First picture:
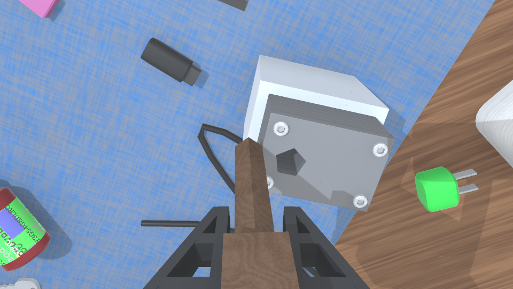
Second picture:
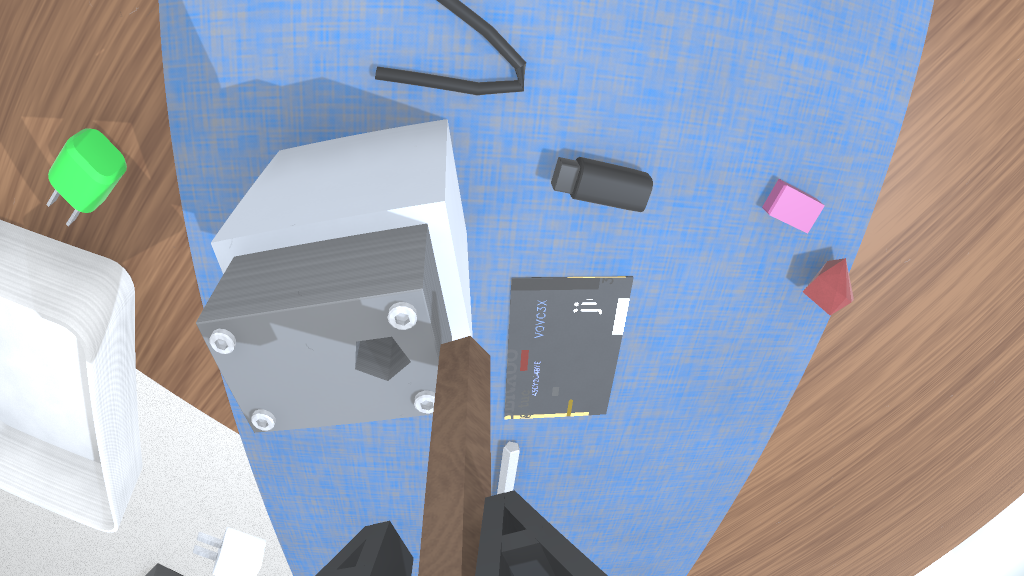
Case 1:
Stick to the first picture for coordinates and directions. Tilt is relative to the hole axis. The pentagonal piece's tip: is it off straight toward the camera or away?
Toward, by 3°.
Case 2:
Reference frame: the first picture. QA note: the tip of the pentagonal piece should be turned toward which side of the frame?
Right
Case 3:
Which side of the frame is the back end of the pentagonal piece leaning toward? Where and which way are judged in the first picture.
Right
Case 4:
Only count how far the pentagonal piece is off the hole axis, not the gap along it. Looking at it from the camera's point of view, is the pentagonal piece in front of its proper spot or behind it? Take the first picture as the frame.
front
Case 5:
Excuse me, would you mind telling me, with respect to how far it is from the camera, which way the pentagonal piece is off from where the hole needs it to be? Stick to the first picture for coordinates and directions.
Too near the camera
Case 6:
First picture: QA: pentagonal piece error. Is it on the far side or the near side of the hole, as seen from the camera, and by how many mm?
Near side, 7.7 mm
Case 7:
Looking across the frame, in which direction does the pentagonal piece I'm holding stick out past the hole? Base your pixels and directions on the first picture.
To the left.
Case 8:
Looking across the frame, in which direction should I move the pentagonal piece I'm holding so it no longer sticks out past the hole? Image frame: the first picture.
To the right.
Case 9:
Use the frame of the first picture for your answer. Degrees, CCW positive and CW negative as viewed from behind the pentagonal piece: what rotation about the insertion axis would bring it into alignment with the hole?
-13°
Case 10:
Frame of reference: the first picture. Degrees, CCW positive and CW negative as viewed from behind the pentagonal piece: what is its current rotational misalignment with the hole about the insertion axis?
13°
